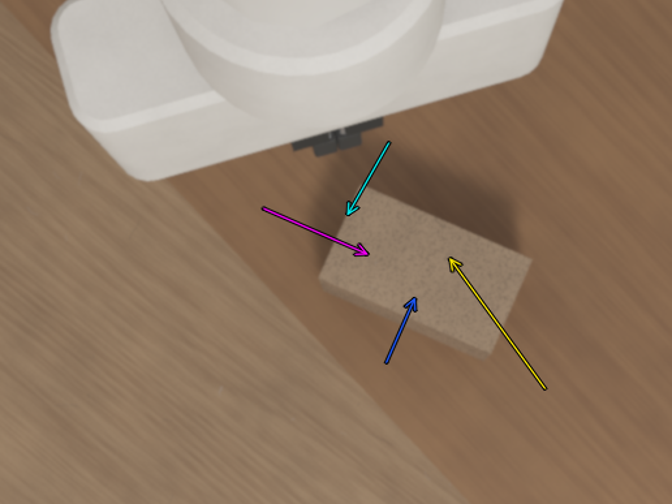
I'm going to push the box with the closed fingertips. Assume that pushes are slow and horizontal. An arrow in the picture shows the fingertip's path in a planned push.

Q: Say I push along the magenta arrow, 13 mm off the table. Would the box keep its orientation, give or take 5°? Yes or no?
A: Yes
